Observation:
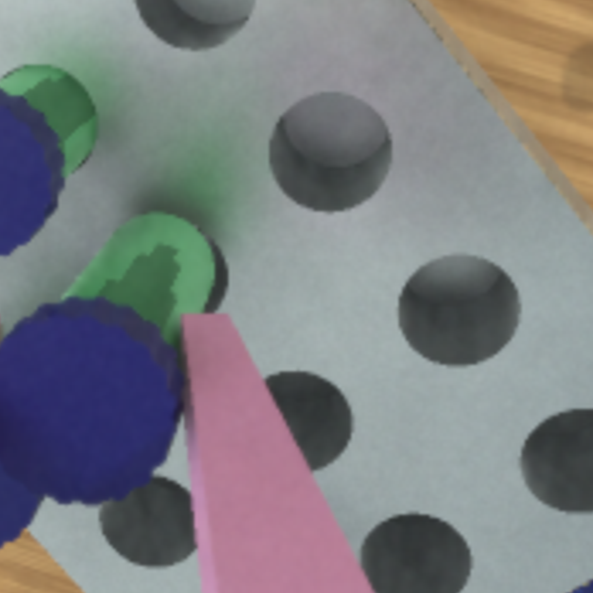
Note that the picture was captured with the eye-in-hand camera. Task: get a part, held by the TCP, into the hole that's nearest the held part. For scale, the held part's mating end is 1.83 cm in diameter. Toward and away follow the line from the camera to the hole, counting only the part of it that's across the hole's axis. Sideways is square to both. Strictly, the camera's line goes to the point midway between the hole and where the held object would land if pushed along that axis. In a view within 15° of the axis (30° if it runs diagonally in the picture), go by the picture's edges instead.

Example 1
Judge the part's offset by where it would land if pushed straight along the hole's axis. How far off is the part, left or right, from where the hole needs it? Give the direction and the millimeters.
2.5 mm left
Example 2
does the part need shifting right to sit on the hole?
yes
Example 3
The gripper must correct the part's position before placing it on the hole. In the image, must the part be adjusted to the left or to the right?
To the right
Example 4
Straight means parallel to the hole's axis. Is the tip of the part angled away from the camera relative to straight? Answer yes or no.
yes
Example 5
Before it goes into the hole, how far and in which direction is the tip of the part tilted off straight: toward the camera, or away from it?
4° away from the camera
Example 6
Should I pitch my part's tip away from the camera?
No.
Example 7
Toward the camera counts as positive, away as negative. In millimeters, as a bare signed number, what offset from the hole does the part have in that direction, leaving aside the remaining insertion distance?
2.5
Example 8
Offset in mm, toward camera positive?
2.5 mm
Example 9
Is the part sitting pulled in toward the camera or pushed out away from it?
Pulled in toward the camera, 2.5 mm.
